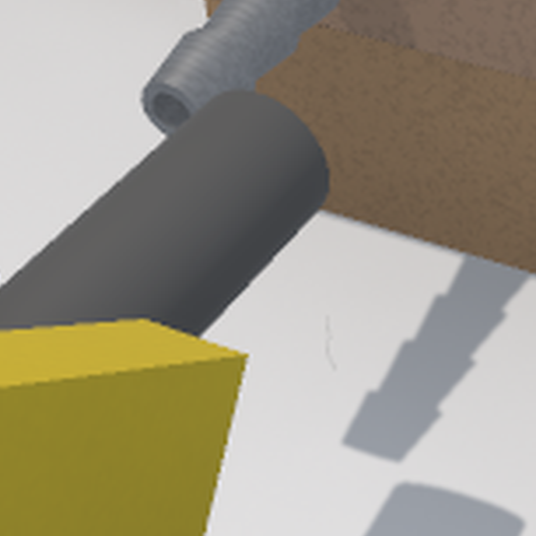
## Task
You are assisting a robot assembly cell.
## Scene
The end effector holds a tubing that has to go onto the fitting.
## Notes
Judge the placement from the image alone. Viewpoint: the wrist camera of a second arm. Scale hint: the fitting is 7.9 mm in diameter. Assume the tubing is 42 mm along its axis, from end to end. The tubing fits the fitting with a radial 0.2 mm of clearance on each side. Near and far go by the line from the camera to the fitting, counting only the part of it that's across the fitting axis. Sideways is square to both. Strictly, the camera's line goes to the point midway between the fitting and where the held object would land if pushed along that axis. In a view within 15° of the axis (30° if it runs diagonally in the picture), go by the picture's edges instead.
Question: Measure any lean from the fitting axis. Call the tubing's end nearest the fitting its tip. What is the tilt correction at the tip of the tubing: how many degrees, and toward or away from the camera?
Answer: 4.0° toward the camera
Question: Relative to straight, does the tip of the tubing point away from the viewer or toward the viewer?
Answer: away
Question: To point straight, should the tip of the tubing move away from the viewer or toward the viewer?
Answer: toward
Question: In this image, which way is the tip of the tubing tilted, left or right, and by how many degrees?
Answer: Right, 2.8 degrees
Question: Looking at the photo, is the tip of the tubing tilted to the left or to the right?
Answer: To the right.
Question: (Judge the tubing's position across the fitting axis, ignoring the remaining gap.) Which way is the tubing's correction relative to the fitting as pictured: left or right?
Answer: Left
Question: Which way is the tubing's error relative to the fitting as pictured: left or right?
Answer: Right
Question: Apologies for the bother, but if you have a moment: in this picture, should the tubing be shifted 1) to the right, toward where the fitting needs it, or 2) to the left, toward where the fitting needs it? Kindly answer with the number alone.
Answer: 2
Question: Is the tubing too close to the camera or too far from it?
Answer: Too close
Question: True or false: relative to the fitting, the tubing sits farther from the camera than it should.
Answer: False
